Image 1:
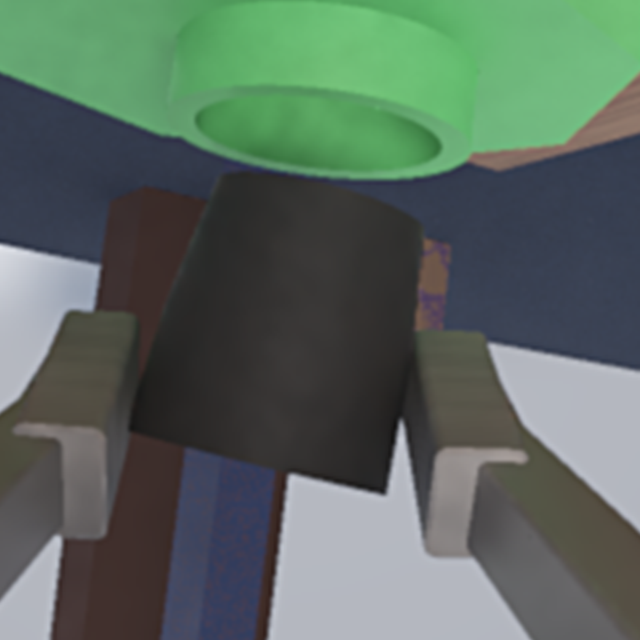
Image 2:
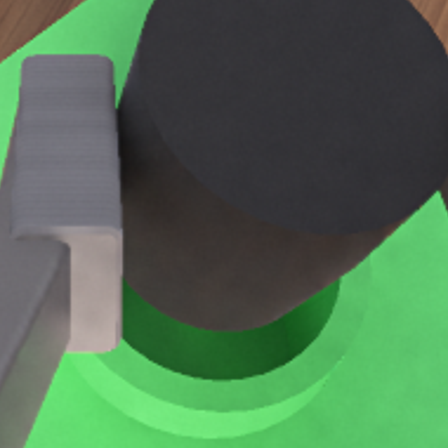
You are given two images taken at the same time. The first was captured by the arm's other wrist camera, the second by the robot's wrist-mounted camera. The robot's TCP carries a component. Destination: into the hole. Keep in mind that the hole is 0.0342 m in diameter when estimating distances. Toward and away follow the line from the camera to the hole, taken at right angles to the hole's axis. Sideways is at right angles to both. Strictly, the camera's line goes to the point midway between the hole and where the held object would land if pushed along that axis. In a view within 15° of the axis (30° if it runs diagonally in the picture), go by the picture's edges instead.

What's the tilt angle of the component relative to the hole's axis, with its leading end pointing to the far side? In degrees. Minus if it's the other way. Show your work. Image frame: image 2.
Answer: If it were straight, the component would be seen about 26° from end-on
It's seen about 30° from end-on
Its tail end leans 30 - 26 = 4° to the far side, so its leading end points to the near side
Final answer: -4
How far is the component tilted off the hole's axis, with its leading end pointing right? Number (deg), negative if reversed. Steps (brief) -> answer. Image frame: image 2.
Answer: Leading end at (212, 221)
30 mm back along its center line: (286, 104)
If it were straight, that would be at (253, 107)
The difference has a component of 29.9 px right
At about 9.33 px/mm, that's 29.9 / 9.33 = 3.2 mm
Its tail end leans asin(3.2 / 30) = 6° that way, so its leading end points left
Final answer: -6
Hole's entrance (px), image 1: (318, 136)
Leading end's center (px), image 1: (320, 206)
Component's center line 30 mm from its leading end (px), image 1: (265, 423)
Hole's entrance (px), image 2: (212, 252)
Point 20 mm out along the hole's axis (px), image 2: (236, 186)
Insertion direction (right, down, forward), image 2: [-0.07, 0.55, 0.83]
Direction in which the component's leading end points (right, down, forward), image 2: [-0.19, 0.56, 0.81]
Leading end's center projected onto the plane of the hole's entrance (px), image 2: (201, 251)
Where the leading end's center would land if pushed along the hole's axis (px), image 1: (328, 138)
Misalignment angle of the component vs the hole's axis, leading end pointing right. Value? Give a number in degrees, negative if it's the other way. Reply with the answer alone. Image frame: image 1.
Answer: +7
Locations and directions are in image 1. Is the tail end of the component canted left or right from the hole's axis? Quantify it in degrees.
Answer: Left, 7°
